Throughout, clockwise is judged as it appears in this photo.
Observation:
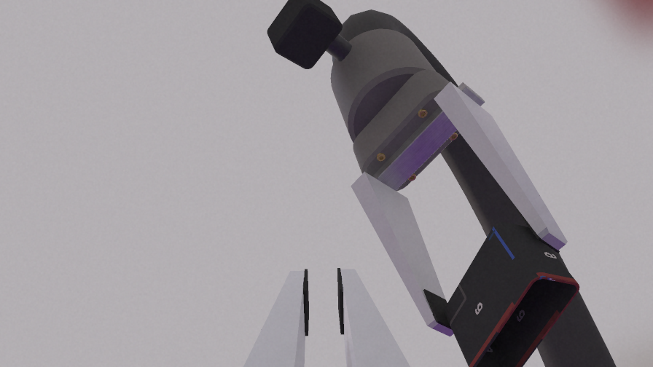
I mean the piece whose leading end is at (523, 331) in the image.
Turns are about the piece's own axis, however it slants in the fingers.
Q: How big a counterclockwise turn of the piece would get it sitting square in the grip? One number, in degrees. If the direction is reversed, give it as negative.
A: -20
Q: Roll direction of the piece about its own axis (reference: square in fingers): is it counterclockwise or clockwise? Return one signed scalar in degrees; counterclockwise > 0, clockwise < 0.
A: 20
